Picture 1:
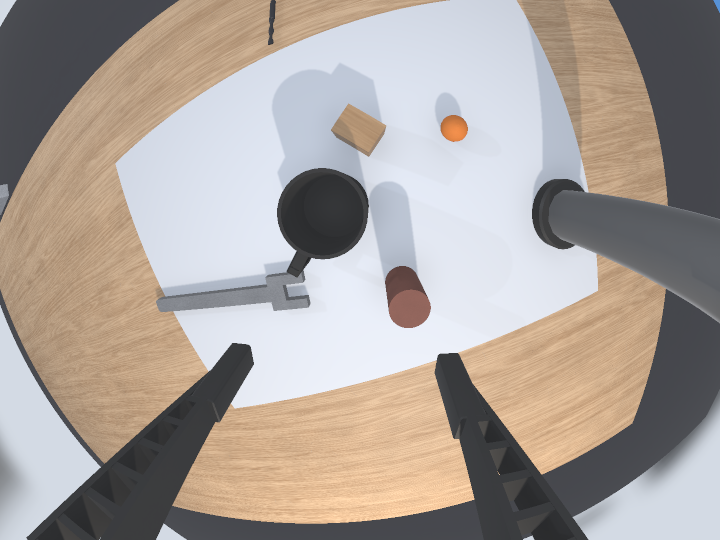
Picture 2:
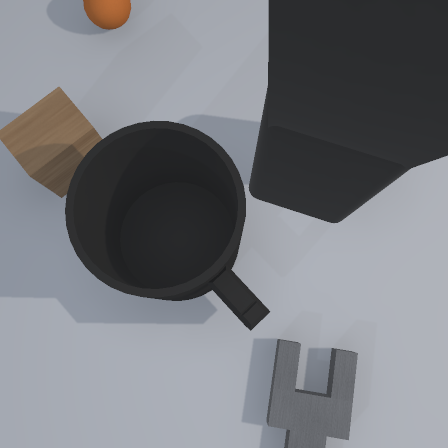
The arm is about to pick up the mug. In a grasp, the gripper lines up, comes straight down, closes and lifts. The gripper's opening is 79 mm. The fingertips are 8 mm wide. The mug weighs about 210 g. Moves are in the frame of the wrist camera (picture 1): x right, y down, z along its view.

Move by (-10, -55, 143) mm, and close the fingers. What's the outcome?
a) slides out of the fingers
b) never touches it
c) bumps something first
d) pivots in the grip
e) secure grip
c

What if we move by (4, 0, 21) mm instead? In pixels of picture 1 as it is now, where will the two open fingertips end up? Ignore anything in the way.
(275, 344) and (433, 350)

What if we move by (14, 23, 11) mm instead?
(292, 395) and (454, 399)

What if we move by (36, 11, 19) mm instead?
(337, 367) and (489, 367)

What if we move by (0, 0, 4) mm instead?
(255, 352) and (433, 361)

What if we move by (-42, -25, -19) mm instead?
(149, 300) and (331, 314)

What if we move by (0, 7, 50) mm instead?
(282, 342) and (413, 348)

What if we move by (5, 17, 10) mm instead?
(273, 384) and (439, 391)
